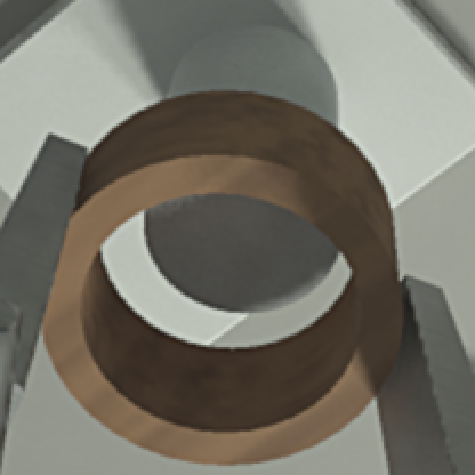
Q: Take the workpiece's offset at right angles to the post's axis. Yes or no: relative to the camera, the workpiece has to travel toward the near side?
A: No
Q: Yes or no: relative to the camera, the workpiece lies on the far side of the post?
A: No
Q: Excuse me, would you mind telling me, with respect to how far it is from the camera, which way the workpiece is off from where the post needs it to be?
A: Too near the camera
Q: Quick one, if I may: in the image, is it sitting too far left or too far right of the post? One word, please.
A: left
